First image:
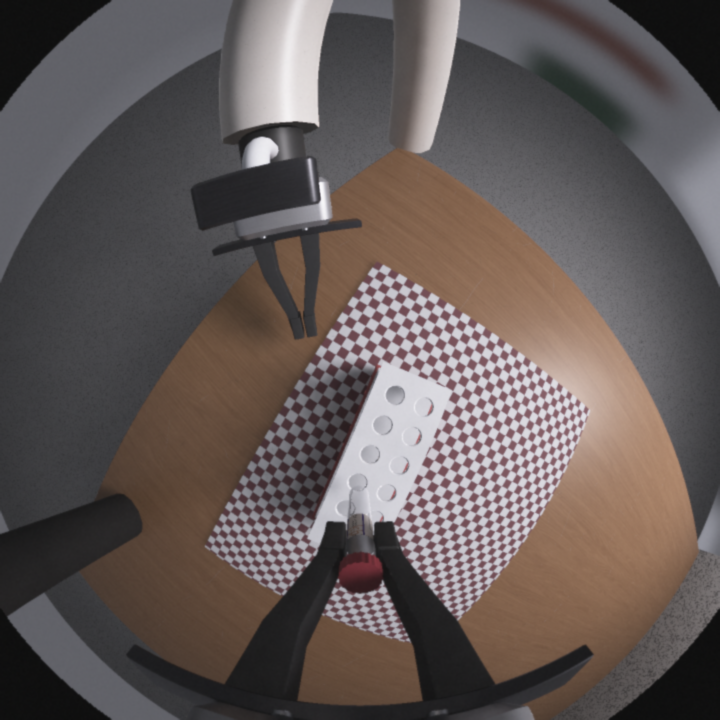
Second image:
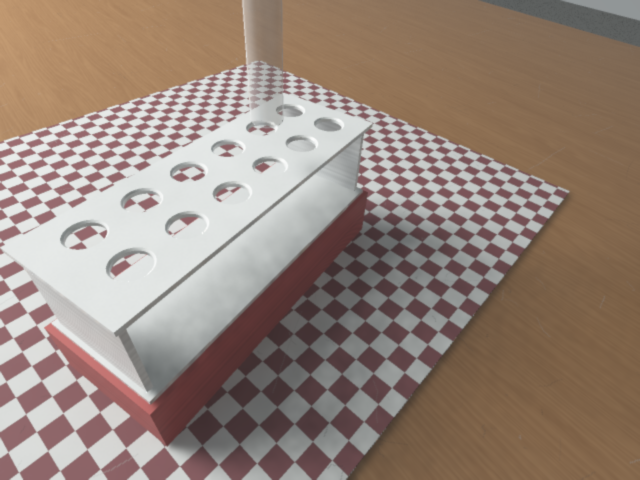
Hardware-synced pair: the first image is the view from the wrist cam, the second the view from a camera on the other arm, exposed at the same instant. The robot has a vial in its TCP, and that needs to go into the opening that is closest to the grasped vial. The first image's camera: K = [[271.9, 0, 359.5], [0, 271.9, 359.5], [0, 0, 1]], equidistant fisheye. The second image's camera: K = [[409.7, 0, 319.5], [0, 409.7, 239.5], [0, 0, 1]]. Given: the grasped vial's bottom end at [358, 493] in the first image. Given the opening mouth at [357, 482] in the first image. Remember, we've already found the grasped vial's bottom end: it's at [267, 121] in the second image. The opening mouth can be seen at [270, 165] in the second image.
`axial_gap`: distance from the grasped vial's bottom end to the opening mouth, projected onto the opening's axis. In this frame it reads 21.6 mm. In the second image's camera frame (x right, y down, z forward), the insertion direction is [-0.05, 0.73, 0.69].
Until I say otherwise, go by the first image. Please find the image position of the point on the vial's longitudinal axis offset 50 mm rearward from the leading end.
[359, 523]

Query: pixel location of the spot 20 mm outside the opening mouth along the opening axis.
[357, 490]

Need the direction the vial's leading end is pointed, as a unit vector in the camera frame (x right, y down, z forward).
[-0.01, 0.13, 0.99]

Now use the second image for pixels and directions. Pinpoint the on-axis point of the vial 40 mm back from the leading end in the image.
[263, 21]

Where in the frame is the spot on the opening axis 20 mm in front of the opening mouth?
[268, 126]

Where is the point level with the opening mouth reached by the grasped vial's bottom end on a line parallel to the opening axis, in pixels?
[268, 163]

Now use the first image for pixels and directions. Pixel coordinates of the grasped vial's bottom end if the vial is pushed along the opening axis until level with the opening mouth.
[358, 484]

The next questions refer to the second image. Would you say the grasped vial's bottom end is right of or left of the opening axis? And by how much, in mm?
left, 0.5 mm

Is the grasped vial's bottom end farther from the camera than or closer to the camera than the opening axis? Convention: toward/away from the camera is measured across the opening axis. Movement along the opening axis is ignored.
farther

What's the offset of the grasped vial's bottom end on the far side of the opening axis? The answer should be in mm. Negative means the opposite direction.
2.1
